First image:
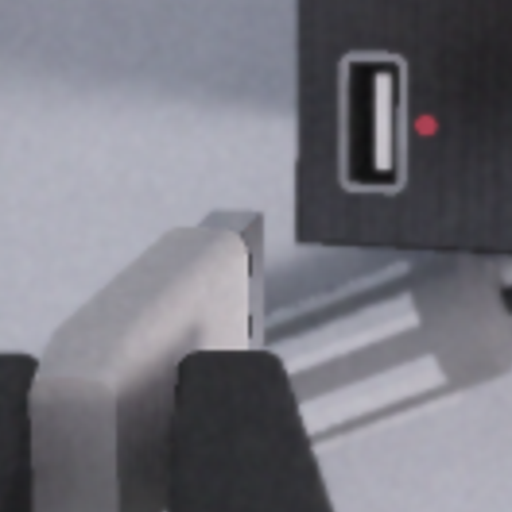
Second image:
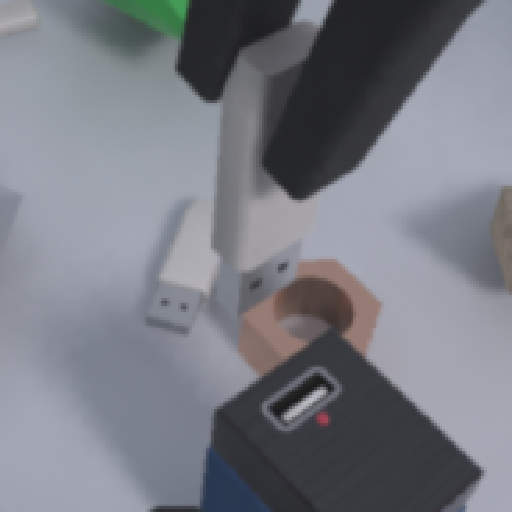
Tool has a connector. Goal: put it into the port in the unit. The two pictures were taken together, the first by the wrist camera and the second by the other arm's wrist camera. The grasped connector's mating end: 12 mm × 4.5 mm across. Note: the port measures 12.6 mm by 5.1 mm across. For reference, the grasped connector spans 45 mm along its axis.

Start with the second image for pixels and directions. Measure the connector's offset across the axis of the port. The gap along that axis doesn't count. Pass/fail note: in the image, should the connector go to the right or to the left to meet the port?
To the right
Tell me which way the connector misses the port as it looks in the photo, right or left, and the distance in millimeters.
Left, 10 millimeters
